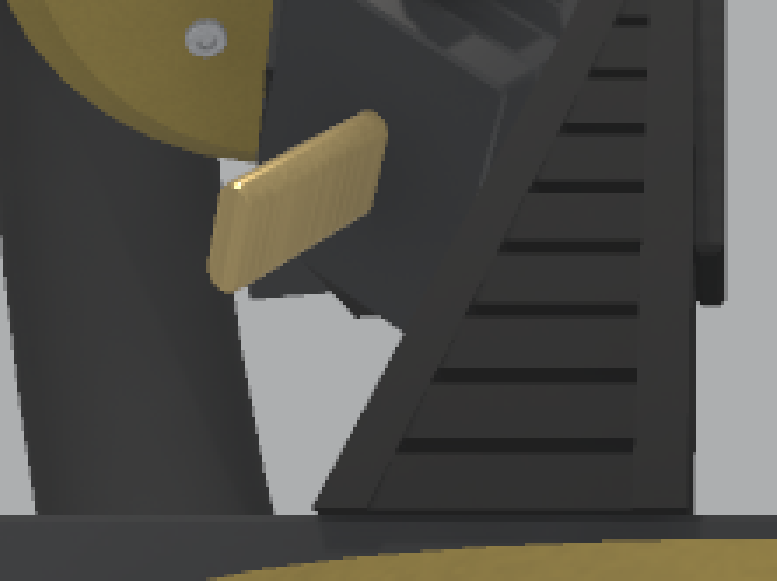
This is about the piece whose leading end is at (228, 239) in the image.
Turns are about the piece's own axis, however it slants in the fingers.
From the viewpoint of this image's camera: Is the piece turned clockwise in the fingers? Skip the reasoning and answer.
Yes
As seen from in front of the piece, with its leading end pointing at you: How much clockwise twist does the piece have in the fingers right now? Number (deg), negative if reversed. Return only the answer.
4
